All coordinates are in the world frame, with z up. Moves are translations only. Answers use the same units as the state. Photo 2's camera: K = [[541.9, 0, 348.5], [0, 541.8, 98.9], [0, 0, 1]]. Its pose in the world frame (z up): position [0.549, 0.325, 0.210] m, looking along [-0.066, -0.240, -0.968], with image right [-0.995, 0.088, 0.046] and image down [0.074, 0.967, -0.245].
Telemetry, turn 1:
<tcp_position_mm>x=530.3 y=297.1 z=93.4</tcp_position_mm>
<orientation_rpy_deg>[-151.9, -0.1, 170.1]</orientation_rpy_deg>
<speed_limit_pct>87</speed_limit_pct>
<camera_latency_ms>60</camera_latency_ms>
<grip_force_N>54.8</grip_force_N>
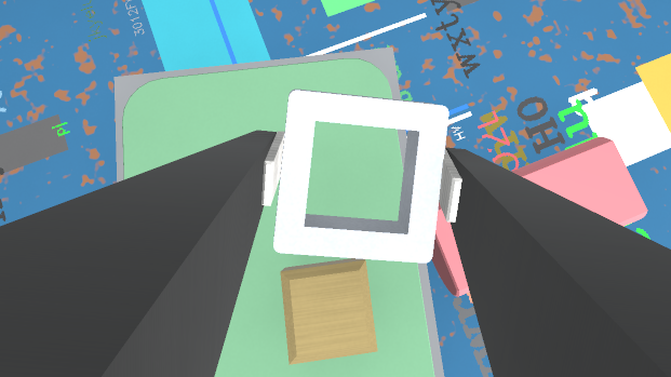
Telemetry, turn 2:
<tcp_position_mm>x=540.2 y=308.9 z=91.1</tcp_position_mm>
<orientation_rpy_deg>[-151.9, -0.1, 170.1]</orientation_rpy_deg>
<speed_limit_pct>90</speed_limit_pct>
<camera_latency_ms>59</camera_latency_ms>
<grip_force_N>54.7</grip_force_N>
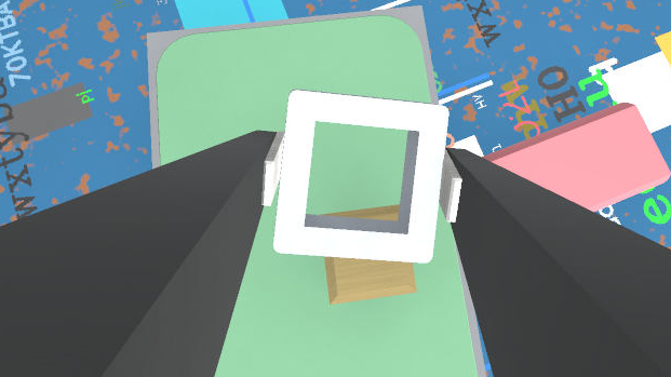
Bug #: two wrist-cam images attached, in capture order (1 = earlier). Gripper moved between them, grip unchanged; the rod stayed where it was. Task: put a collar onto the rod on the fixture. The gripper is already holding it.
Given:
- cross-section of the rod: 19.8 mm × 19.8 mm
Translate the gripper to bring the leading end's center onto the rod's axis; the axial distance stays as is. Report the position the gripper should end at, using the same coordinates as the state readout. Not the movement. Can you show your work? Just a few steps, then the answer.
Now at x=540.2 y=308.9 z=91.1
Move by x=-1.6 y=18.1 z=0.0
x: 540.2 - 1.6 = 538.6
y: 308.9 + 18.1 = 327.0
z: 91.1 + 0.0 = 91.1
So: x=538.6 y=327.0 z=91.1
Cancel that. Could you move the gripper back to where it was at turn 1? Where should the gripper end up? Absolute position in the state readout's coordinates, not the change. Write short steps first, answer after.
Now at x=540.2 y=308.9 z=91.1
Move by x=-9.9 y=-11.8 z=2.3
x: 540.2 - 9.9 = 530.3
y: 308.9 - 11.8 = 297.1
z: 91.1 + 2.3 = 93.4
So: x=530.3 y=297.1 z=93.4
